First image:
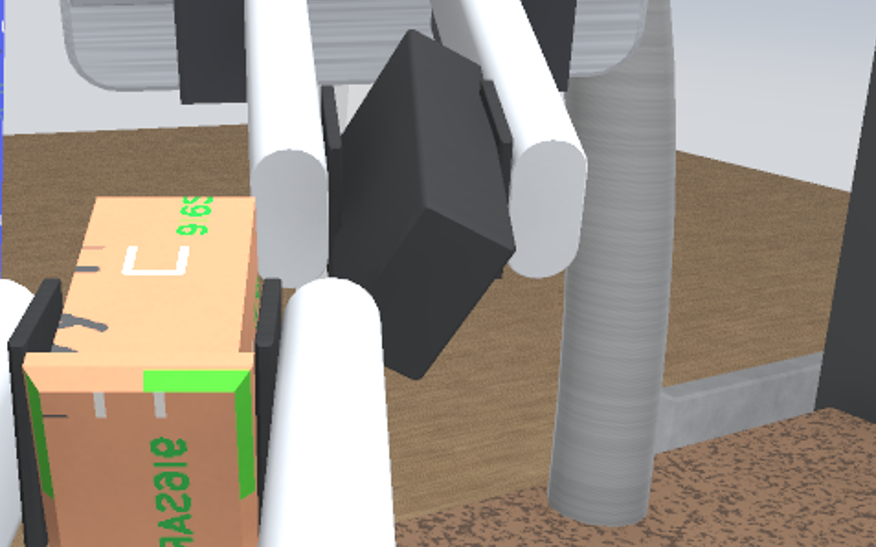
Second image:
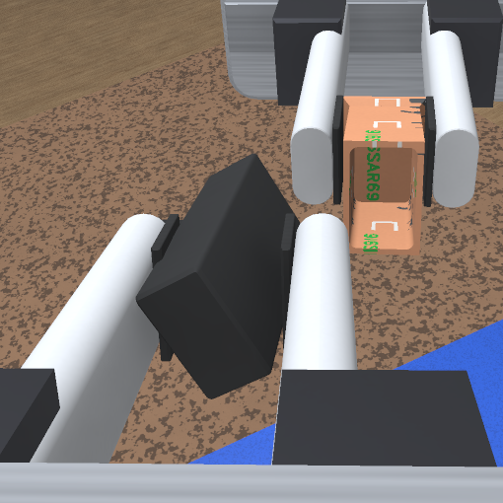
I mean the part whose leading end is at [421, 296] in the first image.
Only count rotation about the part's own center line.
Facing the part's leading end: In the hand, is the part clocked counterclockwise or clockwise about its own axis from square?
clockwise
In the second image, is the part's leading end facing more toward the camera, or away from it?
away
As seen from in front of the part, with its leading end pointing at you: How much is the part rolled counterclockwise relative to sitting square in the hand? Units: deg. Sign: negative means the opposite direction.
-30
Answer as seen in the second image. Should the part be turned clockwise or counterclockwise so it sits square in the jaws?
clockwise
